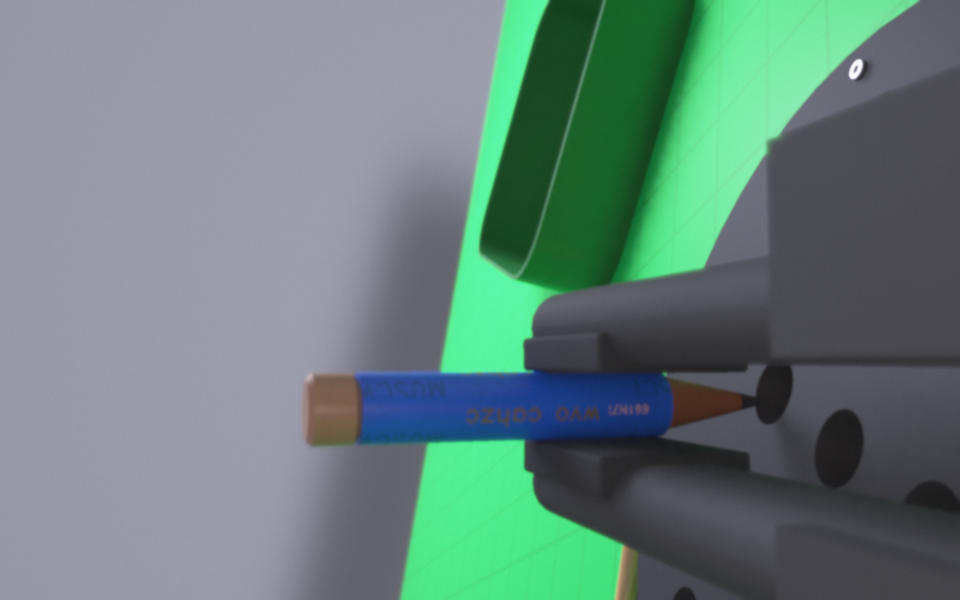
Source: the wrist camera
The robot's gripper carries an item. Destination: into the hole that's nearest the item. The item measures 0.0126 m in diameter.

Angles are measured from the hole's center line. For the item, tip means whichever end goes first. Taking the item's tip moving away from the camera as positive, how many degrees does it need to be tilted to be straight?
-6.0°

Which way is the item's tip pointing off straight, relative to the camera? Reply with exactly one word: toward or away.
away

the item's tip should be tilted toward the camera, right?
yes

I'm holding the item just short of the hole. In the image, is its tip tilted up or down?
Up

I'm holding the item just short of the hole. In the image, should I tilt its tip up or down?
Down

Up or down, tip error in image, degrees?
Up 13.4°

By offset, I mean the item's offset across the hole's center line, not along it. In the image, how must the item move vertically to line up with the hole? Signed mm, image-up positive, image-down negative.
+2.6 mm

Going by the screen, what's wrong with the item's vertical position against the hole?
It's low

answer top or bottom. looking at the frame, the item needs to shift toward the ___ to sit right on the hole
top
